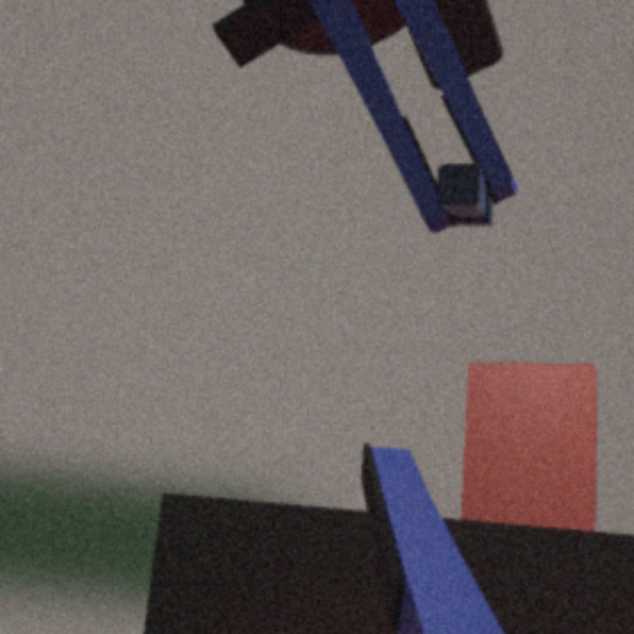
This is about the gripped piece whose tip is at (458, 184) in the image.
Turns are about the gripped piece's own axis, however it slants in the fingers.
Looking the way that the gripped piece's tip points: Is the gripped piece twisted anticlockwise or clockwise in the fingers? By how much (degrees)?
Anticlockwise, 26.7°
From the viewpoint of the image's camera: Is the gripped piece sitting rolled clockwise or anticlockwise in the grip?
Clockwise
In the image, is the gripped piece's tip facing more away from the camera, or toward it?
Toward
